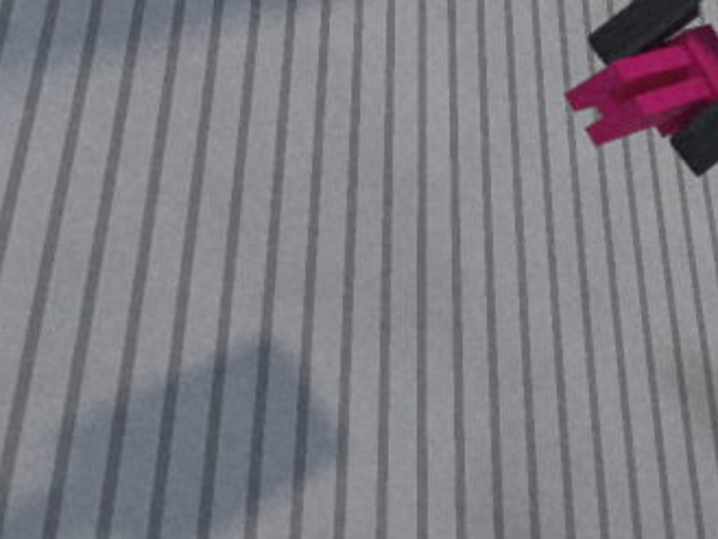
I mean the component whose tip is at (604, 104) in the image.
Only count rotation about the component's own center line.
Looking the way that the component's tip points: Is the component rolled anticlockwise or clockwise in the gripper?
anticlockwise

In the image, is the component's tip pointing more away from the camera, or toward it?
toward
